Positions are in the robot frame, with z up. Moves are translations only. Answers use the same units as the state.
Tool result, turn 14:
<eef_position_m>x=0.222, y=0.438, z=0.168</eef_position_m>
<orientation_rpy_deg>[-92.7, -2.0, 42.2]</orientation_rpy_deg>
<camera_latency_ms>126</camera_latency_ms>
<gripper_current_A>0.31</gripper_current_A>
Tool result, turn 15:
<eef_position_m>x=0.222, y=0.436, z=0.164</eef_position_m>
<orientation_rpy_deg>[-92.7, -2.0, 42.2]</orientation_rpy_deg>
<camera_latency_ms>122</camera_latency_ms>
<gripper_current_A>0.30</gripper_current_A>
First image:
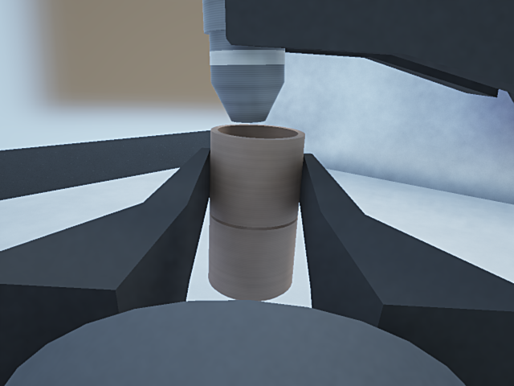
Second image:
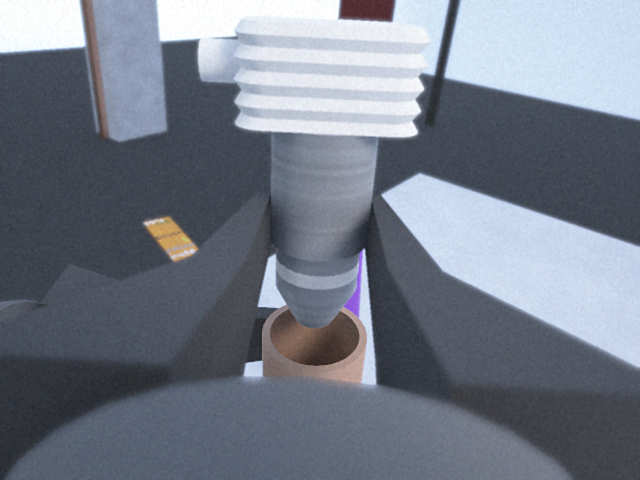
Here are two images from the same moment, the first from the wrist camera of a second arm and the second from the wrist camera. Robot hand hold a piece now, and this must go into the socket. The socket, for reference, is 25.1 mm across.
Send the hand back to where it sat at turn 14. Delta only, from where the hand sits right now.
x=0.000, y=0.002, z=0.004
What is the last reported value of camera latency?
122 ms
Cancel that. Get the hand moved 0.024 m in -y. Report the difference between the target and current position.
x=0.000, y=-0.024, z=0.000
